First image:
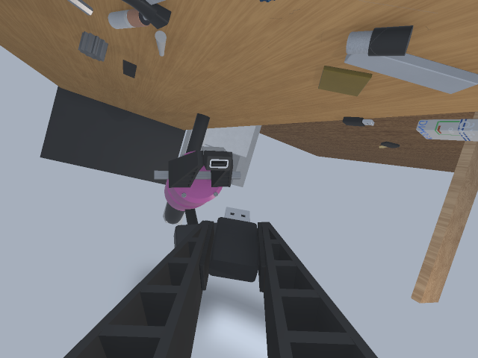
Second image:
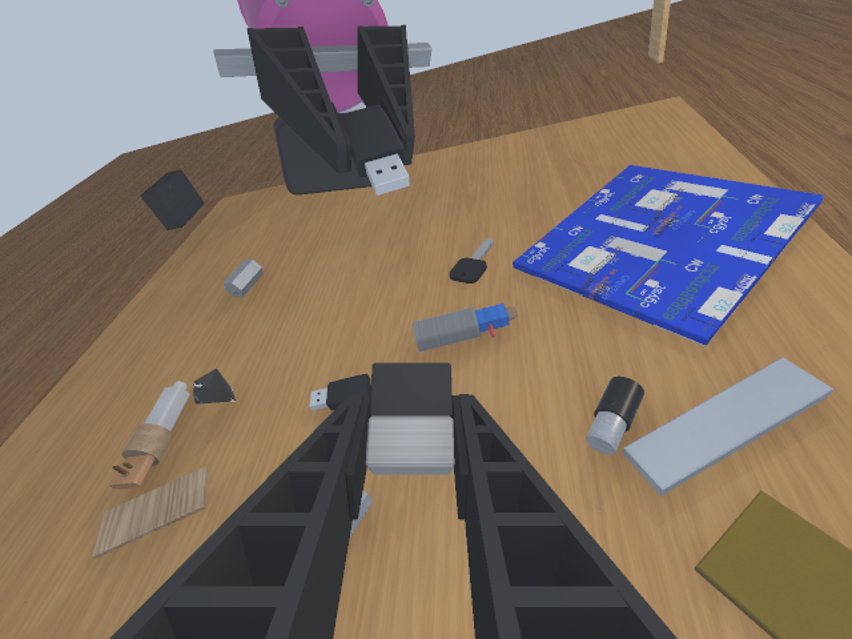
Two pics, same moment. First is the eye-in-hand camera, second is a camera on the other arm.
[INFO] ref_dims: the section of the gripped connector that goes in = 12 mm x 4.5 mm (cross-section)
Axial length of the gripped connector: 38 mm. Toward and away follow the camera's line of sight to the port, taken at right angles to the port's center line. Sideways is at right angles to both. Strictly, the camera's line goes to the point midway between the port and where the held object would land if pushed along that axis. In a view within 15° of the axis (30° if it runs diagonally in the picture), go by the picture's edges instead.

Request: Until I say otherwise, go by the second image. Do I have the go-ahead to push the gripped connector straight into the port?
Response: Not yet. Tilt the gripped connector's back end 20.6° right, pivoting on its tip. Twist it 2.2° counterclockwise, as seen from its back end. Shift the gripped connector 7.6 mm right and 0.9 mm closer to the camera. Then push it straight in.
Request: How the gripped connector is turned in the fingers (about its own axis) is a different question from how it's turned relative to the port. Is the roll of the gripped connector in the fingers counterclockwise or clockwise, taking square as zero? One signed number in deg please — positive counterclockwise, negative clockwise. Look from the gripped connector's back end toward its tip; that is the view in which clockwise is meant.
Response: -10.6
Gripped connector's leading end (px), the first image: [237, 212]
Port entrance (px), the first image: [219, 163]
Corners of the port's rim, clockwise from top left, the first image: [211, 160], [227, 160], [226, 166], [210, 166]
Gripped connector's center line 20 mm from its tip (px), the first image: [235, 237]
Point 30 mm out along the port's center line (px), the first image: [230, 181]
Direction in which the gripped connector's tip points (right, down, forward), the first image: [0.03, -0.40, 0.91]
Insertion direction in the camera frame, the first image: [-0.32, -0.43, 0.84]
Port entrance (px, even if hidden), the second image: [412, 371]
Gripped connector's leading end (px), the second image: [392, 186]
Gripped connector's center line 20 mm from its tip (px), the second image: [375, 148]
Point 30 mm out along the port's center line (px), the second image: [414, 274]
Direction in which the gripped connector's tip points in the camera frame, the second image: [0.35, 0.81, -0.46]
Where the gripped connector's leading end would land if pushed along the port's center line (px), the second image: [382, 371]
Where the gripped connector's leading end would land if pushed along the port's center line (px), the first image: [209, 163]
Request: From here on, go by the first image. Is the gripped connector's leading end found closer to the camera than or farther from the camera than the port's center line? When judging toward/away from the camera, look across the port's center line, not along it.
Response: Closer
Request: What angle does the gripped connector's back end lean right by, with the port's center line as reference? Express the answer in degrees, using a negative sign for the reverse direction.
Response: -16.8
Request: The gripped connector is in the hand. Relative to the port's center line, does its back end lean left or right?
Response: Left
